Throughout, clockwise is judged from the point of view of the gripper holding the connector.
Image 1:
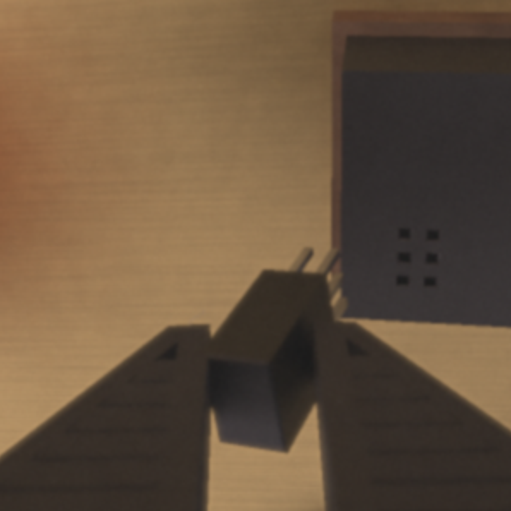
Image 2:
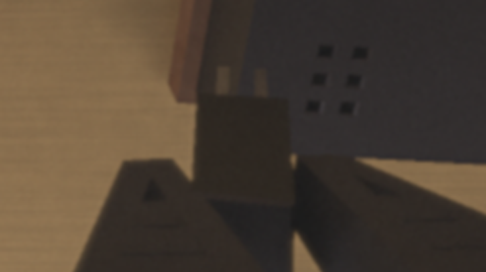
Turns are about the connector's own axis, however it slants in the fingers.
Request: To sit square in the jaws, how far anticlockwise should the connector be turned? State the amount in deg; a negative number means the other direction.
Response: -9
